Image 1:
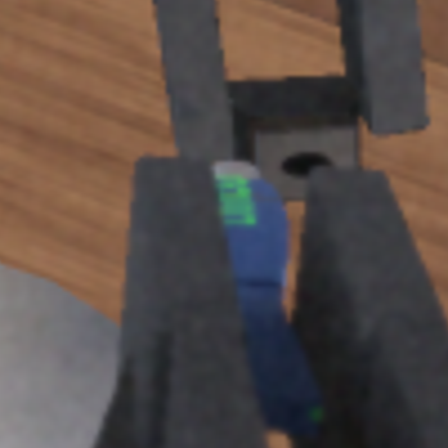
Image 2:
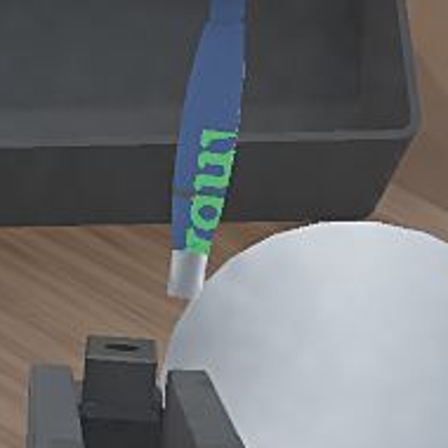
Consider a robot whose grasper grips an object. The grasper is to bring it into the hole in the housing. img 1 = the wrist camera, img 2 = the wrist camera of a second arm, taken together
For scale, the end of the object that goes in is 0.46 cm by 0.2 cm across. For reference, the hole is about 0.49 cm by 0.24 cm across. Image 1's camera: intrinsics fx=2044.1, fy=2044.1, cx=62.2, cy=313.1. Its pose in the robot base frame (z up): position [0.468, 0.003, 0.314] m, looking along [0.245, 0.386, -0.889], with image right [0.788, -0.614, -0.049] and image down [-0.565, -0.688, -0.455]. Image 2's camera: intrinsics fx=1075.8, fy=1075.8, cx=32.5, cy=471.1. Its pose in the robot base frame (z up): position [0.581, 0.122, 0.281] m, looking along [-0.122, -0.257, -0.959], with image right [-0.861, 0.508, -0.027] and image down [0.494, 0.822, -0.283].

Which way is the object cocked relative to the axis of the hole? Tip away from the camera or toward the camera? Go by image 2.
toward

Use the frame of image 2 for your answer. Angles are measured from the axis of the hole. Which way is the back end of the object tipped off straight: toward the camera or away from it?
The back end is tipped away from the camera.

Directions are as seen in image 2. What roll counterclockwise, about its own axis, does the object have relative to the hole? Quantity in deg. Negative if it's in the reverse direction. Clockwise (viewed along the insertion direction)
-7.0

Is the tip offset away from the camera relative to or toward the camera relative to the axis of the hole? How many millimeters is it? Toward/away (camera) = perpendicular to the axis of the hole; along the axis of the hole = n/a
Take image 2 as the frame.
toward, 1 mm

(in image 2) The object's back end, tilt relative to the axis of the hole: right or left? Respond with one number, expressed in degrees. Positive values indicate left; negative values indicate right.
-2.1

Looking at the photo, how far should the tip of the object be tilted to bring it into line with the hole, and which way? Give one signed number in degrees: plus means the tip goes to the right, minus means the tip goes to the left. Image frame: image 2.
2.1°

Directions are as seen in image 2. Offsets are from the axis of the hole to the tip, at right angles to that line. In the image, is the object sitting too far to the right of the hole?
Yes
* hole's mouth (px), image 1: (306, 165)
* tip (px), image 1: (235, 171)
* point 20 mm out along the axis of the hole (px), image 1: (331, 209)
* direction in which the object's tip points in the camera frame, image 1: [0.04, -0.35, 0.94]
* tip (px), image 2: (183, 296)
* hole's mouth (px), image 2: (121, 346)
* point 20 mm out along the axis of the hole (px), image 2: (134, 205)
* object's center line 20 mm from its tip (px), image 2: (207, 141)
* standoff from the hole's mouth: 9 mm
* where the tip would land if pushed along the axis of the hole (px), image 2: (176, 355)
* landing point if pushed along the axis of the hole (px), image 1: (228, 153)

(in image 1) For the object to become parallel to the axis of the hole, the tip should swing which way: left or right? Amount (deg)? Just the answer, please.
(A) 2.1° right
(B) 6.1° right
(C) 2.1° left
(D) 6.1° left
C

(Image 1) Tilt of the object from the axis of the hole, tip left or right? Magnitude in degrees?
right, 2.1°

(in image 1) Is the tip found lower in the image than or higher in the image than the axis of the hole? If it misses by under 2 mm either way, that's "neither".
neither

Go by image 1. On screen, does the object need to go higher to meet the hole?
No
